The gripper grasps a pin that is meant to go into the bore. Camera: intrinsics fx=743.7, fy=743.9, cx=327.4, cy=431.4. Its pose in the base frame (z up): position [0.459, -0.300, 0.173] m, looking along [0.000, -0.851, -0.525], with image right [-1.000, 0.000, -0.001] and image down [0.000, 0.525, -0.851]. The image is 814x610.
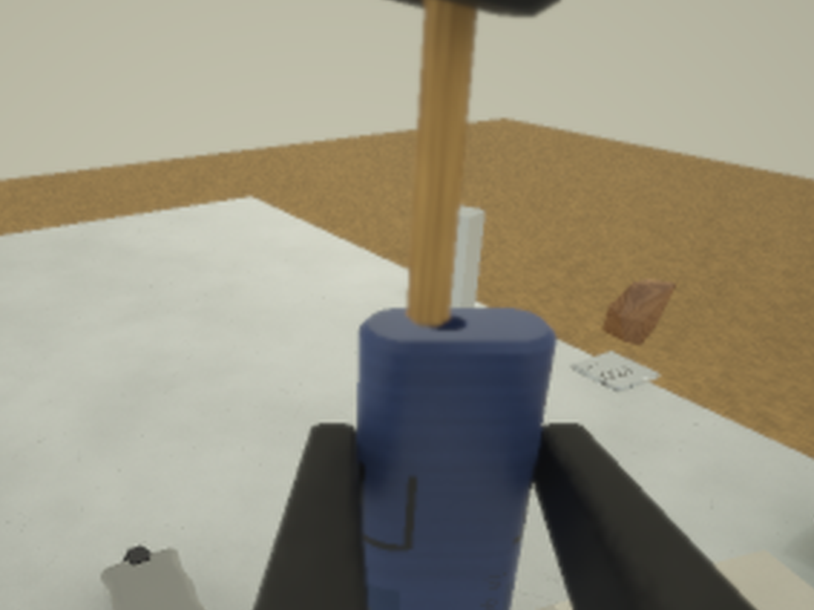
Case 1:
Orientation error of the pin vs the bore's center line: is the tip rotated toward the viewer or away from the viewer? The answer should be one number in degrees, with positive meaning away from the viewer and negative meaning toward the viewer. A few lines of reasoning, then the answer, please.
Tip at (427, 321)
20 mm back along its center line: (444, 90)
If it were straight, that would be at (444, 90)
The difference has a component of 0.2 px away from the viewer
At about 1.5 px/mm, that's 0.2 / 1.5 = 0.1 mm
Its rear end leans asin(0.1 / 20) = 0° that way
=> 0
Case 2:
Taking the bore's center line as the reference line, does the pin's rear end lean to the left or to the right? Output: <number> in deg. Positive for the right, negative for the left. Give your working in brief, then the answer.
Tip at (427, 321)
20 mm back along its center line: (444, 90)
If it were straight, that would be at (444, 90)
The difference has a component of 0.3 px to the right
At about 12.43 px/mm, that's 0.3 / 12.43 = 0.0 mm
Its rear end leans asin(0.0 / 20) = 0° that way
=> 0
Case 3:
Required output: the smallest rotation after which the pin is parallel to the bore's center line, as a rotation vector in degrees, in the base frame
[0, 0, 0]
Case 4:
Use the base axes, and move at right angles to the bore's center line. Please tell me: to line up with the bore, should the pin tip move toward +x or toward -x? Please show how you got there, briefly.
Move to the right ≈ 1.9 mm, along [-0.99, 0.16, 0.00]
Move away from the viewer ≈ 22.6 mm, along [-0.16, -0.99, -0.01]
x: 1.9 × -0.99 + 22.6 × -0.16 = -5.5 mm
=> -x
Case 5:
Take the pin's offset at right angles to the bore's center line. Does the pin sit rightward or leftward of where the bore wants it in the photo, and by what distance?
Leftward, 1.9 mm
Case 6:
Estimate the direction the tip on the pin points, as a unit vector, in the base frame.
[0.00, 0.02, -1.00]
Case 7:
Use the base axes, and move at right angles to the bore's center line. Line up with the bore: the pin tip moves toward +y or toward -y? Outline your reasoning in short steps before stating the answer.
Move to the right ≈ 1.9 mm, along [-0.99, 0.16, 0.00]
Move away from the viewer ≈ 22.6 mm, along [-0.16, -0.99, -0.01]
y: 1.9 × 0.16 + 22.6 × -0.99 = -22.1 mm
=> -y
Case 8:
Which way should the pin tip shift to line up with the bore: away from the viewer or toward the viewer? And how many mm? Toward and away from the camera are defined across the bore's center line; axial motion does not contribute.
22.6 mm away
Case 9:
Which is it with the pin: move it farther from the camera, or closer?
Move it farther from the camera, 22.6 mm.
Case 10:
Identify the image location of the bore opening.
(445, 322)
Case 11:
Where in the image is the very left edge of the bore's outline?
(424, 321)
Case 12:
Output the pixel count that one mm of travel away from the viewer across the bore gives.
3.0
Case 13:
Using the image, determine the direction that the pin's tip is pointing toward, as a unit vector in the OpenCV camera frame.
[0.00, 0.86, 0.51]
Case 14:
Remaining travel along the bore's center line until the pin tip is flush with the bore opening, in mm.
9.3 mm
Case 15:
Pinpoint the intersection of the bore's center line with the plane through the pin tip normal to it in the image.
(451, 250)
